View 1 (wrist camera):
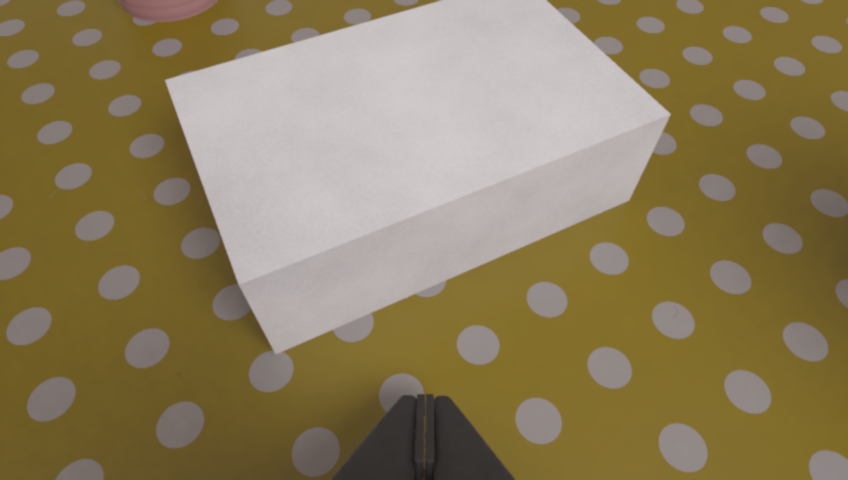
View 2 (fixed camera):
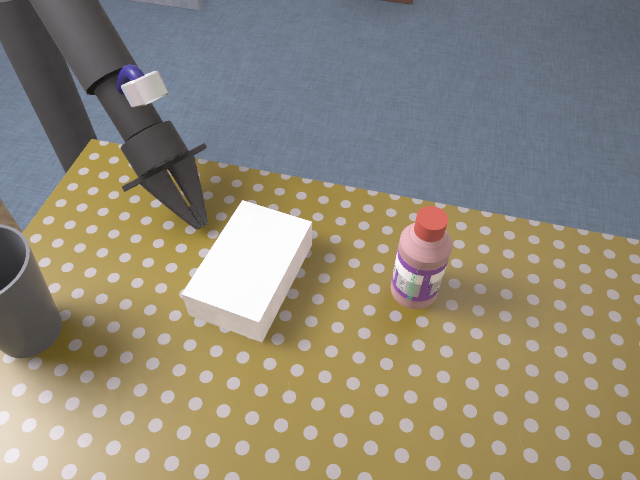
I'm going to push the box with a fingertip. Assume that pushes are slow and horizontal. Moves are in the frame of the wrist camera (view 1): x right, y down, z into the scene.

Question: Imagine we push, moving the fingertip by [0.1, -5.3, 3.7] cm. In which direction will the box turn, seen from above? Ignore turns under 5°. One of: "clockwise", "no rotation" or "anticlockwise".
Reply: no rotation
